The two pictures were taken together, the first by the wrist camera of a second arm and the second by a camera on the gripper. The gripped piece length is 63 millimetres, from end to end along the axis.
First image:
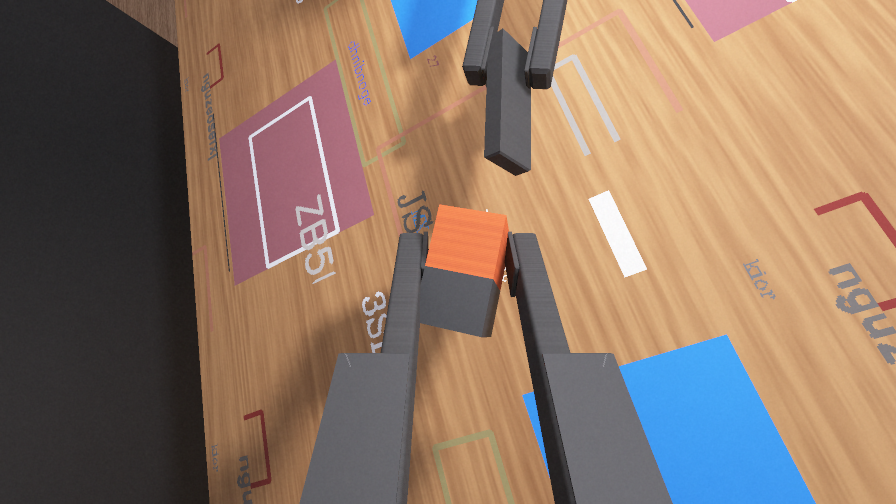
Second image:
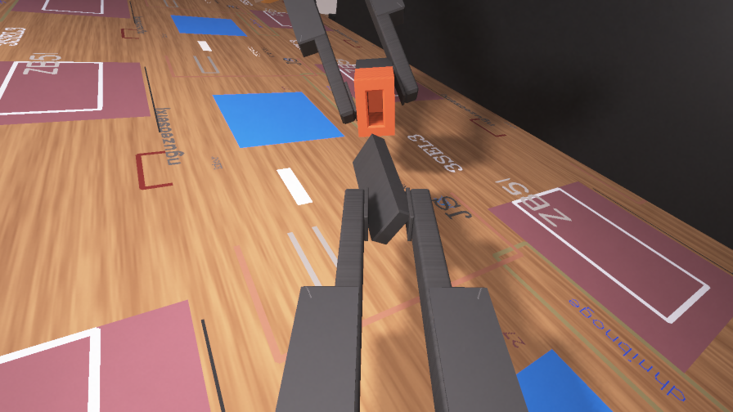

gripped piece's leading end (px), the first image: [507, 165]
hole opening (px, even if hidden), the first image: [478, 223]
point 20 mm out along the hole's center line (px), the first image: [488, 176]
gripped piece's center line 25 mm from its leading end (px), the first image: [508, 114]
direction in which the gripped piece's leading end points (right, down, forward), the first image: [-0.06, 0.96, -0.27]
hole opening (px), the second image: [375, 109]
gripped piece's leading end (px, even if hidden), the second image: [367, 150]
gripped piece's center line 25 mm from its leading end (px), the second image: [376, 176]
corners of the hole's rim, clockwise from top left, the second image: [366, 92], [382, 91], [383, 125], [369, 126]
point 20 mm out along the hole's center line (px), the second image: [375, 123]
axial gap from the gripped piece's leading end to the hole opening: 30.3 mm
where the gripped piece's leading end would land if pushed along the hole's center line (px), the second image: [368, 126]
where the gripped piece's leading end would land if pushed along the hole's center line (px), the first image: [493, 233]
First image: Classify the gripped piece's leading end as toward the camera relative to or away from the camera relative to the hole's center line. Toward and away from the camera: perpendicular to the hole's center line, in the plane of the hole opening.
away
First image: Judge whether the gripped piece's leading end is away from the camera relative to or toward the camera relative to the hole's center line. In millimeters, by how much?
away, 10.2 mm
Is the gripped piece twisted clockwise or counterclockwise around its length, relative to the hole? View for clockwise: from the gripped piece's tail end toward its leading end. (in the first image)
clockwise
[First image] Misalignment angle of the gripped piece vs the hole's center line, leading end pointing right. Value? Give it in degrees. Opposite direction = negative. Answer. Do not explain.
9
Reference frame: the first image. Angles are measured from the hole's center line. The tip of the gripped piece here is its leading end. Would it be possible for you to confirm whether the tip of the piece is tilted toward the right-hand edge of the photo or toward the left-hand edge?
It is tilted toward the right-hand edge.
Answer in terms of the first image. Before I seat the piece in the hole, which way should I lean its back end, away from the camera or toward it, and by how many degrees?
Toward the camera, by 6 degrees.
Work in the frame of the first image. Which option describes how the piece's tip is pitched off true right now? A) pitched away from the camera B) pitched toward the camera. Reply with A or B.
B
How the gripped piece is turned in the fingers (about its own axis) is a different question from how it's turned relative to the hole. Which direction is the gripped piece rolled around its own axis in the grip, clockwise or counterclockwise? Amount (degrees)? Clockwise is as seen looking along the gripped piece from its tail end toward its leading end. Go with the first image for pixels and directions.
clockwise, 32°
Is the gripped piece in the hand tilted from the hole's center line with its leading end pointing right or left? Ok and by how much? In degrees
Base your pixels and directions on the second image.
left, 10°
